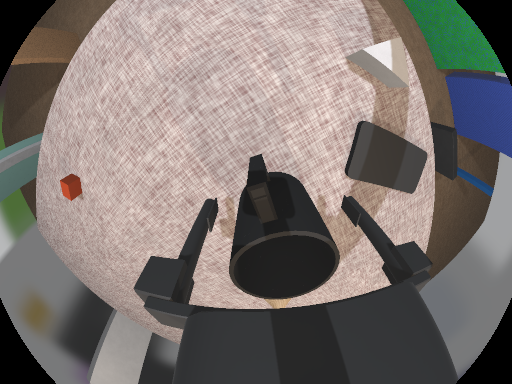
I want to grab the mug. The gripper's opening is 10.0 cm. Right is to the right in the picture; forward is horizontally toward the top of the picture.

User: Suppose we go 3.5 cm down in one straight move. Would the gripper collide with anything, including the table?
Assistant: No.
